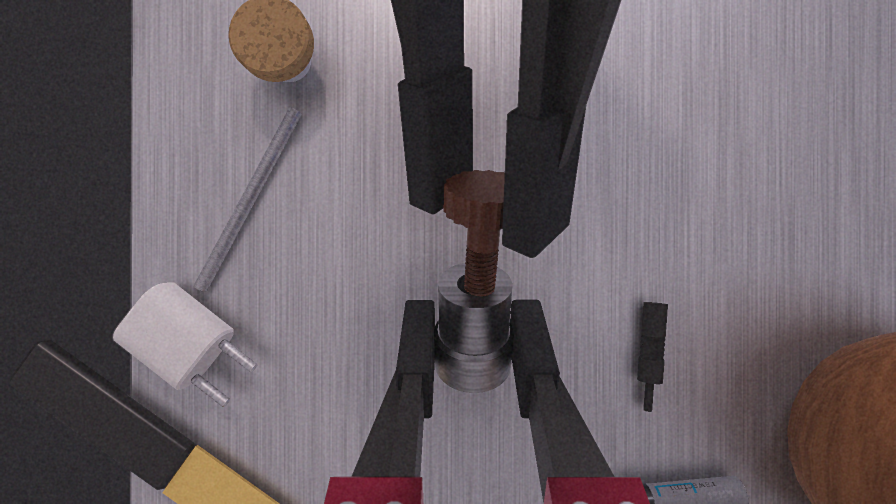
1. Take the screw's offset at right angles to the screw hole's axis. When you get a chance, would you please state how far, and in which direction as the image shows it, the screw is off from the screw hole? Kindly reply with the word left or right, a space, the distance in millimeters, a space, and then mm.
right 1.1 mm
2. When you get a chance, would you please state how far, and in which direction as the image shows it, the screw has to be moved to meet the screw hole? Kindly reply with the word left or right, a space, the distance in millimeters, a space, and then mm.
left 1.1 mm
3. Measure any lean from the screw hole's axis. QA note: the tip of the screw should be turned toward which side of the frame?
Right
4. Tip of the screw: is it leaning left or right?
Left.
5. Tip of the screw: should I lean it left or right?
Right.
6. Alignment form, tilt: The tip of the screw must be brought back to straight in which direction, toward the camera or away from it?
The tip must be brought back 5° away from the camera.
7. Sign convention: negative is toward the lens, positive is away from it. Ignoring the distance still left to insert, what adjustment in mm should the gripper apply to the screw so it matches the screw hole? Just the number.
2.3
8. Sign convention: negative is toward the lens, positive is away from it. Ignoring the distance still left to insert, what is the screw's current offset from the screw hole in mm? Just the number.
-2.3
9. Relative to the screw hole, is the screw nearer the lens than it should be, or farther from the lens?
Nearer
